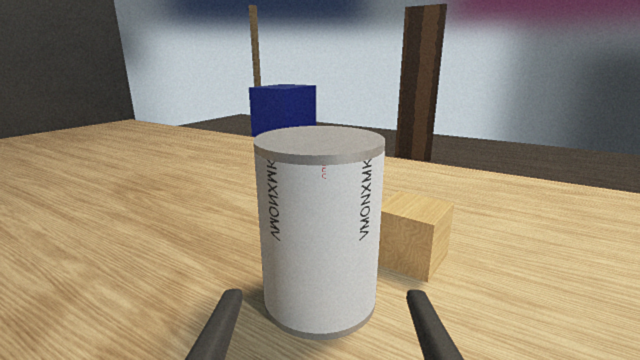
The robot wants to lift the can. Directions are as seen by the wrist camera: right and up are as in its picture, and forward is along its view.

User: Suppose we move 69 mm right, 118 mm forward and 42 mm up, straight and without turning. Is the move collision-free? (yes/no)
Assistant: no

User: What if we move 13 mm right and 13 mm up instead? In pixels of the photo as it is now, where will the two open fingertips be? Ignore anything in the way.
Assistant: (282, 255) and (446, 256)

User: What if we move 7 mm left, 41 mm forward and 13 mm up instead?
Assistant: (246, 236) and (367, 237)
